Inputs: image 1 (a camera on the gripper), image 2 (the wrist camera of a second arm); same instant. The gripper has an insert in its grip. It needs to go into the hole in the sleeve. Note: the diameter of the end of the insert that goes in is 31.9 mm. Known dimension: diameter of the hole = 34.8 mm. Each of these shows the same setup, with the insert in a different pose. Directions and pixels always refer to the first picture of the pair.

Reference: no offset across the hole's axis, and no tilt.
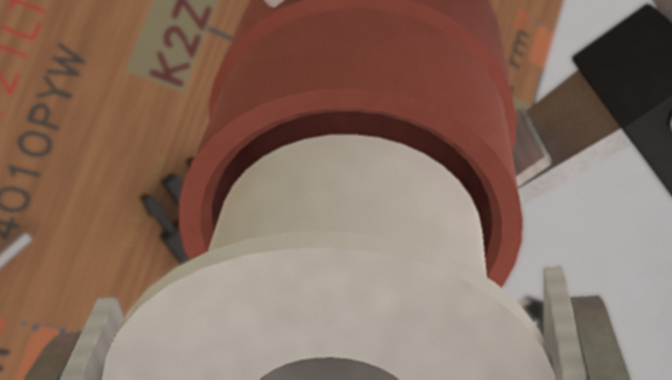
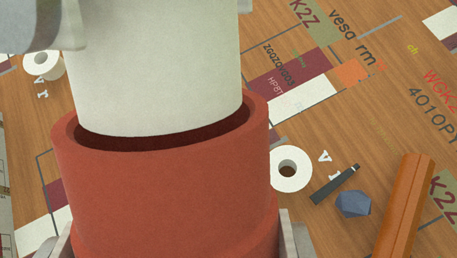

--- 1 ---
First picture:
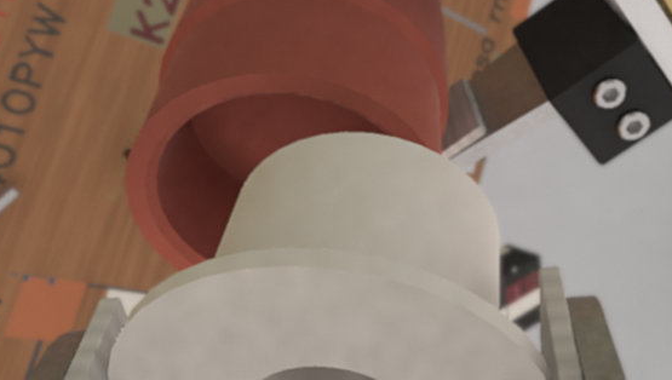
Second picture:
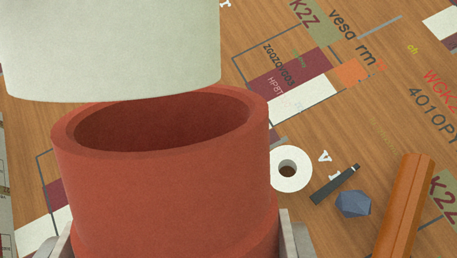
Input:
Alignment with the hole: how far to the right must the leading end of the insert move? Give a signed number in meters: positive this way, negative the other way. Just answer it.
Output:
-0.0106

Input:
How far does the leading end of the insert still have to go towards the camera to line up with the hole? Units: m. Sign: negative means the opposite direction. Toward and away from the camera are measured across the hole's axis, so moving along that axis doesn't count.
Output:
-0.0058

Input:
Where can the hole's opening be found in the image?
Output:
(286, 203)

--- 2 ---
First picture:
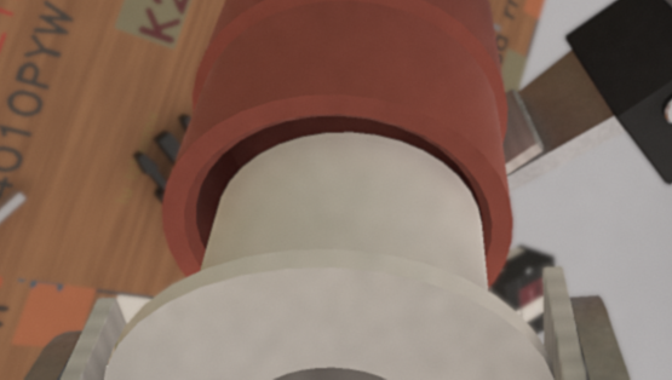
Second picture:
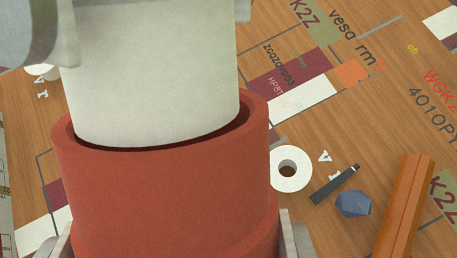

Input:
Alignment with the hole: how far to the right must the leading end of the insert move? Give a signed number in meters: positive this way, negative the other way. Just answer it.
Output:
-0.0013

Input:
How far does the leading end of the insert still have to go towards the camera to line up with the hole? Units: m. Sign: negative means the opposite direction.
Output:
-0.0003

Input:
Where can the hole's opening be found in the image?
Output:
(339, 235)

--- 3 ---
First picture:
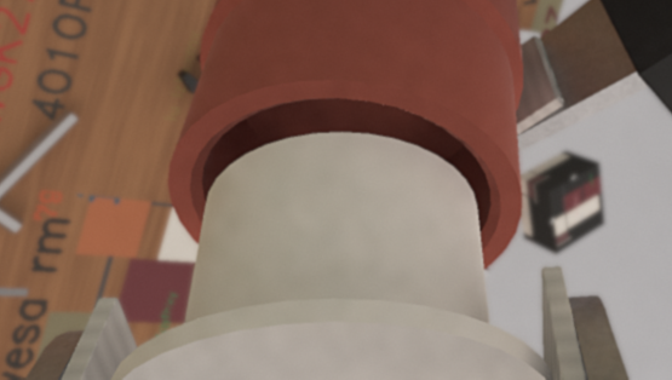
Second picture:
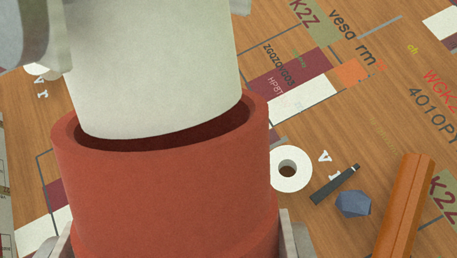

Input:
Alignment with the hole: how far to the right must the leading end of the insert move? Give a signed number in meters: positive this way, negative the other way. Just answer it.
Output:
0.0002

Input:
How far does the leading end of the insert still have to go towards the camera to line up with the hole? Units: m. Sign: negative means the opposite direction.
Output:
0.0001

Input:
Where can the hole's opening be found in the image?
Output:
(346, 208)
